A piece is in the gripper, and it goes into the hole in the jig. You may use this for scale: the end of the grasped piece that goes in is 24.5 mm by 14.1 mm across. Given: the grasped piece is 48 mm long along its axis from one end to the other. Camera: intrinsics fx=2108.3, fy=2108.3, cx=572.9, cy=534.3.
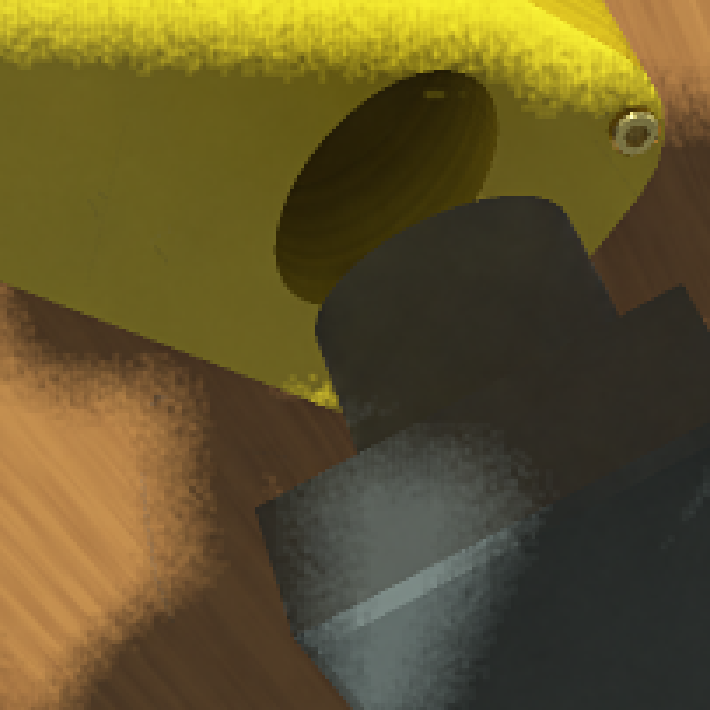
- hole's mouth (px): [385, 192]
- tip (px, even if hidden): [439, 273]
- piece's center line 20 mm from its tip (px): [504, 420]
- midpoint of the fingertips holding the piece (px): [569, 526]
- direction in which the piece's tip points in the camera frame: [-0.30, -0.68, 0.67]
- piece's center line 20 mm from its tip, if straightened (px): [500, 419]
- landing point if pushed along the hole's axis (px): [411, 205]
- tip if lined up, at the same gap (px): [413, 260]
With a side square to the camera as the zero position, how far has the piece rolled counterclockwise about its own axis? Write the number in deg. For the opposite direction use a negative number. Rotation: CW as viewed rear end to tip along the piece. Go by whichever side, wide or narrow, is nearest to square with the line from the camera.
6
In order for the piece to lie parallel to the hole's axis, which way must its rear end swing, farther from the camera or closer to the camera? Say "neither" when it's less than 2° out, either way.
neither
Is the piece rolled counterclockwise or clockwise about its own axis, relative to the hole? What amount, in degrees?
30° clockwise
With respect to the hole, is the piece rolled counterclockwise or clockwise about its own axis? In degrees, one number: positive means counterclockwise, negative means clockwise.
-30
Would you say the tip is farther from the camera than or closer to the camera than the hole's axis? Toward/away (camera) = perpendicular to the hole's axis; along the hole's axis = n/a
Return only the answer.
farther
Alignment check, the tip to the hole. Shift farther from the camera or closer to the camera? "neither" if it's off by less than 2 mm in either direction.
closer
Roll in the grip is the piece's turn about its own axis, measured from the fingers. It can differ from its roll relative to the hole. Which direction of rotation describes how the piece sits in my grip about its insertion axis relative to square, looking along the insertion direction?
Clockwise
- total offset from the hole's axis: 2.9 mm
